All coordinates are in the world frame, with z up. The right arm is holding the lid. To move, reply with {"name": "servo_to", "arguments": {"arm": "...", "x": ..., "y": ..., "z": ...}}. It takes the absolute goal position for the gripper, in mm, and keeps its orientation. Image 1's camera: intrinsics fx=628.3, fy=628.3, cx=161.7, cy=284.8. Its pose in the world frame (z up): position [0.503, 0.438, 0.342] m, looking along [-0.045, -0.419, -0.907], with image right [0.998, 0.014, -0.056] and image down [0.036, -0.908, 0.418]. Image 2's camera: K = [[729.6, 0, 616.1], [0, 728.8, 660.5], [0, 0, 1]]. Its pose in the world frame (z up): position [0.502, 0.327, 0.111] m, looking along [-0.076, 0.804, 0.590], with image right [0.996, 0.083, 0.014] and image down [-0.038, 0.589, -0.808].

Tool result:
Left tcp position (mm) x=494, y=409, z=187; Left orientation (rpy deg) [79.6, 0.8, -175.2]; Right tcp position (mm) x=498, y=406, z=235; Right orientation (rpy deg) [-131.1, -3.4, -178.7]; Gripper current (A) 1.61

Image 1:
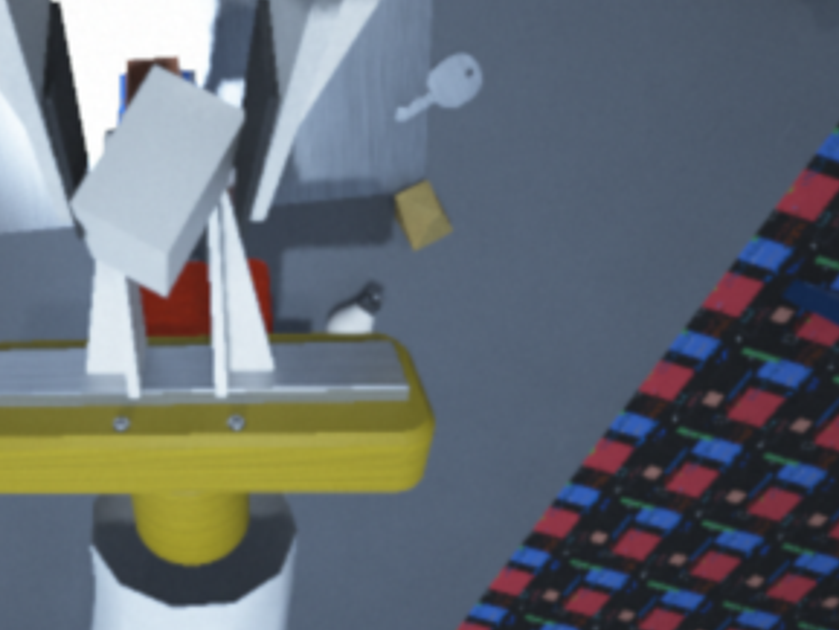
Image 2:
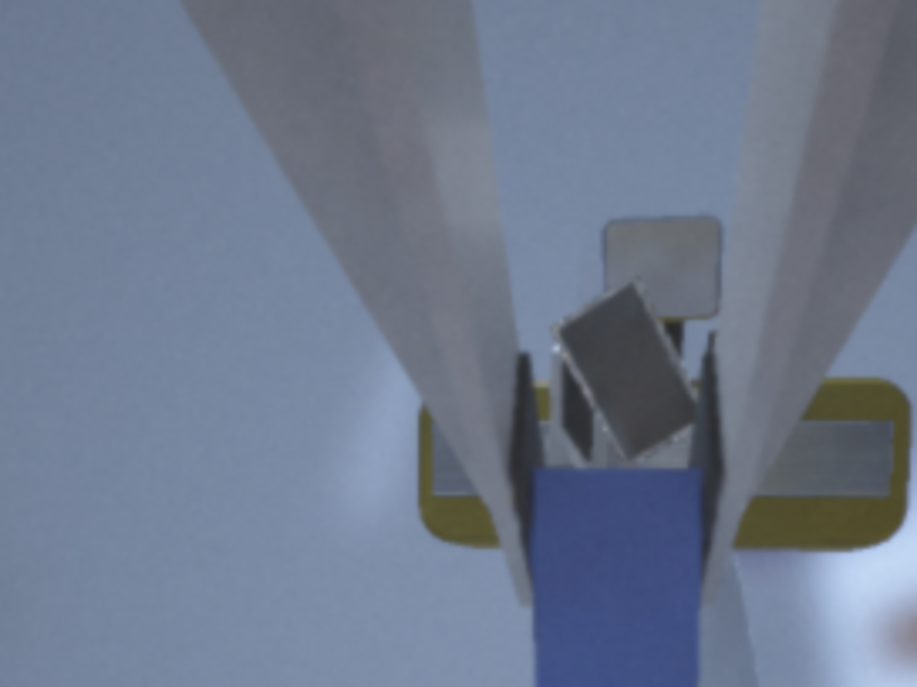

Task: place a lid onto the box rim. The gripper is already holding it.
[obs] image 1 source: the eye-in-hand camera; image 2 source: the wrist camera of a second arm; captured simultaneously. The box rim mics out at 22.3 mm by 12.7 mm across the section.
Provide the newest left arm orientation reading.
[79.6, 0.8, -175.2]
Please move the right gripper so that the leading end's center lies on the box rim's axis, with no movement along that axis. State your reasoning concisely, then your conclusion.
Now at x=498, y=406, z=235
Move by x=-4, y=24, z=-22
x: 498 - 4 = 494
y: 406 + 24 = 430
z: 235 - 22 = 213
Answer: {"name": "servo_to", "arguments": {"arm": "right", "x": 494, "y": 430, "z": 213}}
